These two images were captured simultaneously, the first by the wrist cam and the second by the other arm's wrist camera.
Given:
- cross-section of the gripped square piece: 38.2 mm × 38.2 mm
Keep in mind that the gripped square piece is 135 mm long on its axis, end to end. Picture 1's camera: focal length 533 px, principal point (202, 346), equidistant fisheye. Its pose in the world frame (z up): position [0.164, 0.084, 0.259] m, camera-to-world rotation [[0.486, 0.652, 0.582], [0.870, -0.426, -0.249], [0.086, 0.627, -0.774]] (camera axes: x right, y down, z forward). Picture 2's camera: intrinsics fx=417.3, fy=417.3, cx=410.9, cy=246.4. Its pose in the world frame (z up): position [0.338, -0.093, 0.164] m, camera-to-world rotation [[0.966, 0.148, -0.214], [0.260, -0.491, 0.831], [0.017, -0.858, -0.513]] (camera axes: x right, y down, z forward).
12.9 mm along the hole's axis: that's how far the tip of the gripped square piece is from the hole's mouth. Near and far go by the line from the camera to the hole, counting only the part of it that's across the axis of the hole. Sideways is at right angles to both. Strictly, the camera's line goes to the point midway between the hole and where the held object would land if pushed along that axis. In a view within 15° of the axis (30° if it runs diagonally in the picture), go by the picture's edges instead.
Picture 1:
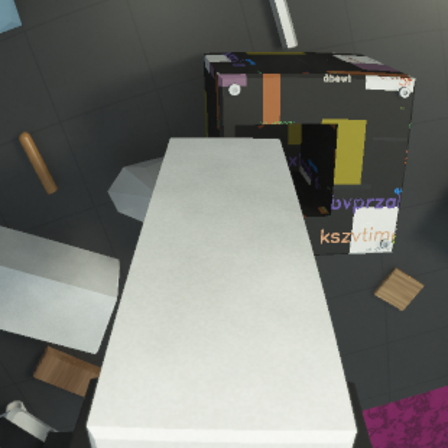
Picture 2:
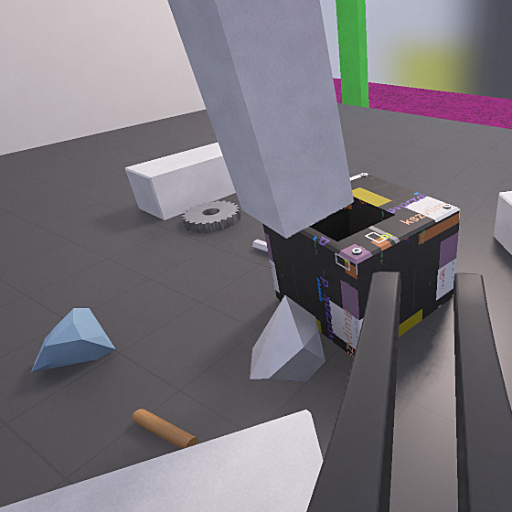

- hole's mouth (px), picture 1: (286, 172)
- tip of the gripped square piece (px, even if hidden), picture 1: (224, 186)
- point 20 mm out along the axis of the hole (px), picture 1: (298, 191)
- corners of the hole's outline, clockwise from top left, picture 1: (234, 125), (338, 123), (330, 216), (235, 220)
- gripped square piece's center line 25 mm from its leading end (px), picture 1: (224, 214)
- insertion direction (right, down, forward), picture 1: [-0.09, -0.63, 0.77]
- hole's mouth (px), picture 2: (342, 215)
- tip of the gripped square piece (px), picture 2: (298, 208)
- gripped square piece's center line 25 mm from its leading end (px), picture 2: (285, 159)
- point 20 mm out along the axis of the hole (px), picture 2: (340, 180)
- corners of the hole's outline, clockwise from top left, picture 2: (288, 215), (347, 193), (395, 214), (337, 241)
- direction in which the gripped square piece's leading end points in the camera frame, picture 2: [0.07, 0.81, 0.59]
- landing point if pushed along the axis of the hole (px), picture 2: (301, 231)
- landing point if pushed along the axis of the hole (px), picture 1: (220, 174)
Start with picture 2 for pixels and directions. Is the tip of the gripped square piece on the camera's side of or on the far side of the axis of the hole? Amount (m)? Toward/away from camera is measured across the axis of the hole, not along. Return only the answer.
0.0144 m to the camera's side
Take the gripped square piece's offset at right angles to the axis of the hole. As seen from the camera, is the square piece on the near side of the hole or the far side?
near
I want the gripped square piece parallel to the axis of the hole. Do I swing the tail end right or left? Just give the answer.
right
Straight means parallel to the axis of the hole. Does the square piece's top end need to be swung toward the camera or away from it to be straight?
The top end needs to be swung away from the camera.
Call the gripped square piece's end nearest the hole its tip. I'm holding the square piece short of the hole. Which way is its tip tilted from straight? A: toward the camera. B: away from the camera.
B
